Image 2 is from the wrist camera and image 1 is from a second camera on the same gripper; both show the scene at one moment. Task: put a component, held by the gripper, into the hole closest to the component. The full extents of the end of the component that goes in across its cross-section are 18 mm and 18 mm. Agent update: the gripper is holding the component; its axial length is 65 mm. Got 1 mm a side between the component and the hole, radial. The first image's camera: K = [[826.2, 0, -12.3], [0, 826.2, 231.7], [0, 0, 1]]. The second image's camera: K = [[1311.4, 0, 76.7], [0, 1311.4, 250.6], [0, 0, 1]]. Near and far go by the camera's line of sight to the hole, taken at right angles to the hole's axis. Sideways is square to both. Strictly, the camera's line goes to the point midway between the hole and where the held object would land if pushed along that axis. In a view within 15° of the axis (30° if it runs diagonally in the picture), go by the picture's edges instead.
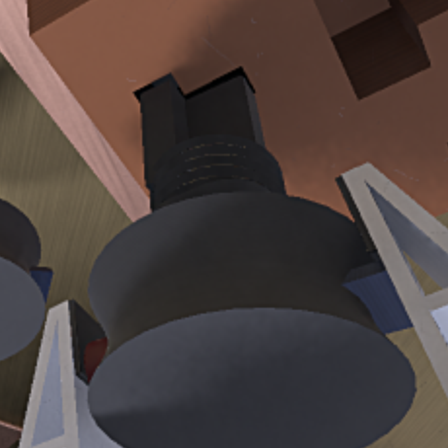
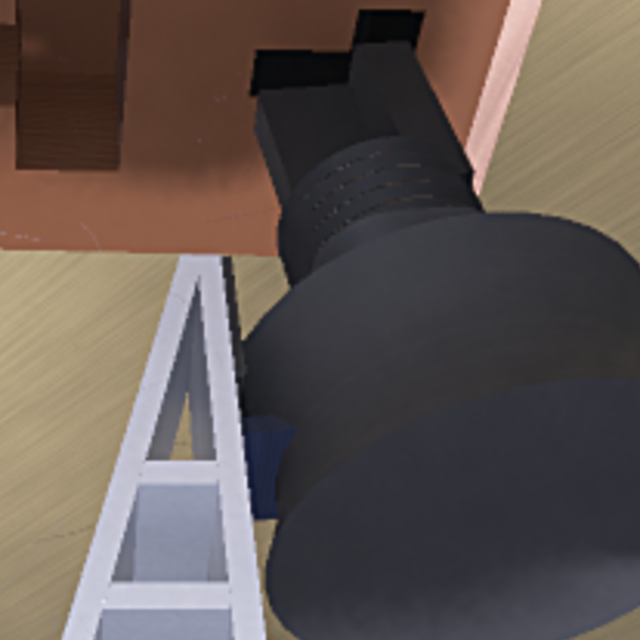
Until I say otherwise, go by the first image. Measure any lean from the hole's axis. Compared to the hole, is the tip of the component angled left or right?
Right.
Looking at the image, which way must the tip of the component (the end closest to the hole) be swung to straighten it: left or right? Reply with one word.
left
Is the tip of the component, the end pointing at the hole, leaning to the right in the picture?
Yes
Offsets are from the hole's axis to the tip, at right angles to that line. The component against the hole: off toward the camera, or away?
toward the camera
